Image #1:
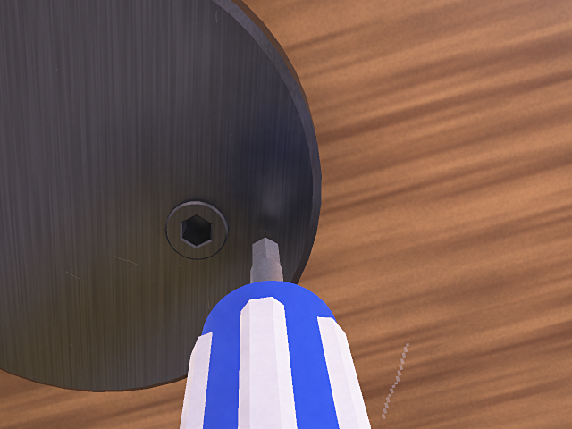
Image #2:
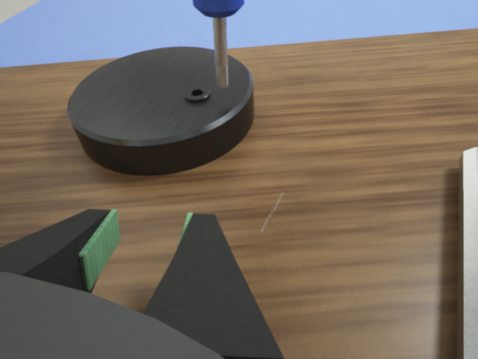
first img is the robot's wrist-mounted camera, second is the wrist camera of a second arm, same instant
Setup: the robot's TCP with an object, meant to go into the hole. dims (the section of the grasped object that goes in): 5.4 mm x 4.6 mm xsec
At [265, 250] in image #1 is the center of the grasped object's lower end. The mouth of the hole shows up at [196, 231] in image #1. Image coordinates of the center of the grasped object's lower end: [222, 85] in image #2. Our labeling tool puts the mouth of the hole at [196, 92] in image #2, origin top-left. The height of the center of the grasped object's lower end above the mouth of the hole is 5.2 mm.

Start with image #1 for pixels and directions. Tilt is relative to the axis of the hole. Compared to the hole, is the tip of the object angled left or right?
Left.
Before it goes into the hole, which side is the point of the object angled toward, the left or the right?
It's angled toward the left.
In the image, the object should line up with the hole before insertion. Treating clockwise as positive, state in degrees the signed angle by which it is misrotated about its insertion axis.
-3.4°
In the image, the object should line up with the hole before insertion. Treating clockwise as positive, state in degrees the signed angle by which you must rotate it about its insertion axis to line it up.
+3.4°
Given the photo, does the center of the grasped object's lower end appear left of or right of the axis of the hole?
Right
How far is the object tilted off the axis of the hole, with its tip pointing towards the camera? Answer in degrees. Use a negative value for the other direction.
-1.4
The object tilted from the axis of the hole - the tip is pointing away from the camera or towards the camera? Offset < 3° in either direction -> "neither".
neither
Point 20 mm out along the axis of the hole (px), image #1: [181, 277]
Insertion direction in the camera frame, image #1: [0.00, -0.34, 0.94]
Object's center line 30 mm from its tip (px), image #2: [219, 13]
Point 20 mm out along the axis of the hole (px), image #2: [190, 49]
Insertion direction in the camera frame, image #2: [0.06, 0.72, 0.70]
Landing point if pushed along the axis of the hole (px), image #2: [223, 96]
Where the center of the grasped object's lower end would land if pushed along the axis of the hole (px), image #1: [265, 239]
